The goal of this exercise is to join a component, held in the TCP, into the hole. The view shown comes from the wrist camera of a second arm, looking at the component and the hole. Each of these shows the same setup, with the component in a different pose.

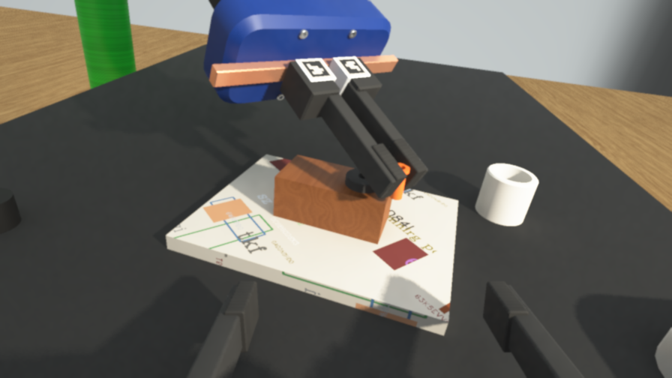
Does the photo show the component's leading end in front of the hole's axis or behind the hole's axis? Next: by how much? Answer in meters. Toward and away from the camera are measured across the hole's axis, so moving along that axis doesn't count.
0.0175 m in front

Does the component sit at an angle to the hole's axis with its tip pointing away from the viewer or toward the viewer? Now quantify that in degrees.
2.0° away

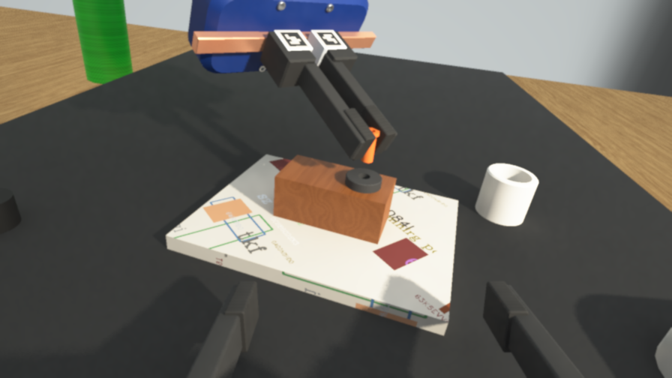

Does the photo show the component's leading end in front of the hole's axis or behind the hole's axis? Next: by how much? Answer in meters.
0.0000 m

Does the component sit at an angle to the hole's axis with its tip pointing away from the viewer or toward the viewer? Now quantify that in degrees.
0.1° away

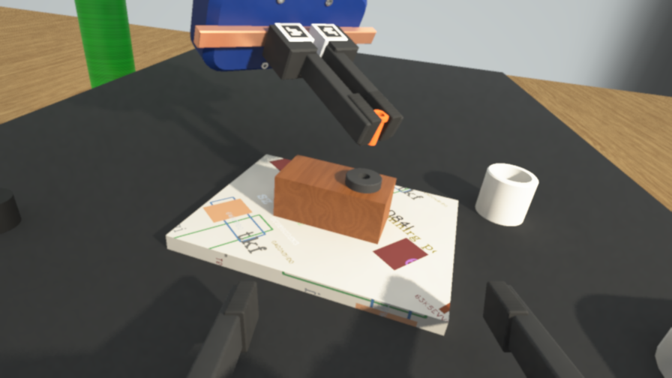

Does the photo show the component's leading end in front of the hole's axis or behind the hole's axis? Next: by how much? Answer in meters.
0.0021 m behind

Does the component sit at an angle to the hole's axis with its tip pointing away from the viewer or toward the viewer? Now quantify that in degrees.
8.3° away

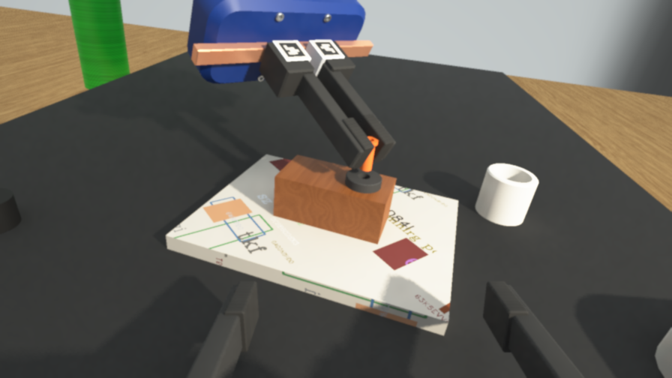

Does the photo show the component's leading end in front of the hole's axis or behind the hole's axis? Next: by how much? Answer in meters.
0.0001 m in front

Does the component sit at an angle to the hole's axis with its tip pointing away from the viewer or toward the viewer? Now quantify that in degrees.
0.0°

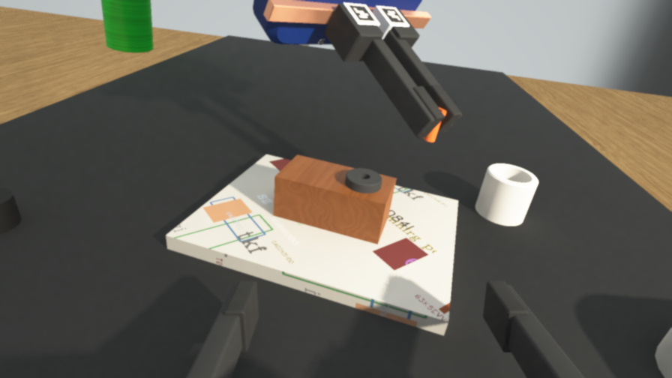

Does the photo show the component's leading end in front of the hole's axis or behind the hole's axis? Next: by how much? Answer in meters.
0.0136 m behind

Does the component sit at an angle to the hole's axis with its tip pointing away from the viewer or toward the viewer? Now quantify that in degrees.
1.6° away
